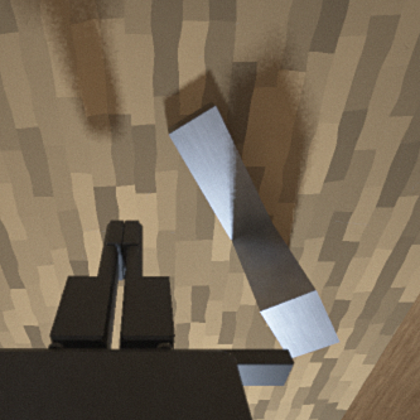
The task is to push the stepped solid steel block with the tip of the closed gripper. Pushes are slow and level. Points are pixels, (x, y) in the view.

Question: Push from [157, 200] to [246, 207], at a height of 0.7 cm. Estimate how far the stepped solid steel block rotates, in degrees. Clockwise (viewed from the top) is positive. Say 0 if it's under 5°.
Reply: 32
